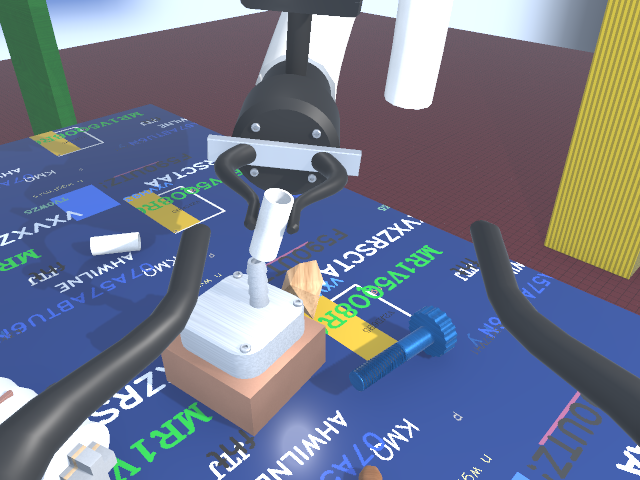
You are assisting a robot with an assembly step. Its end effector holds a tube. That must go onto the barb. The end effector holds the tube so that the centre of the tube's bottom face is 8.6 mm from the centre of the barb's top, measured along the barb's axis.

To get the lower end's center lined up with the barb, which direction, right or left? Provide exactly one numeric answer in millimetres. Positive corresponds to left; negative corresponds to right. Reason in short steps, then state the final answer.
Lower end at (262, 252), barb at (256, 260)
Gap along the axis ≈ 8.6 mm
Pushed straight on, it lands at (263, 266)
Its miss has a component of 7.4 px right
Scale that way ≈ 1.98 px/mm
Offset = 7.4 / 1.98 = 3.7 mm
Final answer: 3.7
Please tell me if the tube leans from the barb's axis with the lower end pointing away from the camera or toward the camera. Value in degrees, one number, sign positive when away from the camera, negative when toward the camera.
7
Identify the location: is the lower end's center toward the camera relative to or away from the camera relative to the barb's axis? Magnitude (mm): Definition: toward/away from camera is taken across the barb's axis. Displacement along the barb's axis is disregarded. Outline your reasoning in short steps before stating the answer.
Lower end at (262, 252), barb at (256, 260)
Gap along the axis ≈ 8.6 mm
Pushed straight on, it lands at (263, 266)
Its miss has a component of 6.6 px toward the camera
Scale that way ≈ 1.13 px/mm
Offset = 6.6 / 1.13 = 5.8 mm
Final answer: toward, 5.8 mm
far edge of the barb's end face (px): (255, 256)
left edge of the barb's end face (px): (247, 261)
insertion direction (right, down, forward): [0.00, 0.84, 0.54]
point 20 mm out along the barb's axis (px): (253, 227)
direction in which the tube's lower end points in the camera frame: [-0.28, 0.76, 0.58]
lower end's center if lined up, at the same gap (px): (254, 246)
